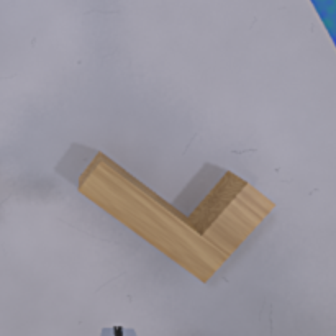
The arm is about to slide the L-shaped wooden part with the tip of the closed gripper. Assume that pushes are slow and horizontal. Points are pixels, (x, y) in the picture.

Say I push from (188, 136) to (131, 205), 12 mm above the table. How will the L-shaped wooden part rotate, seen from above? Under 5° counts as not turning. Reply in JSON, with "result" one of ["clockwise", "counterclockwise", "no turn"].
{"result": "counterclockwise"}
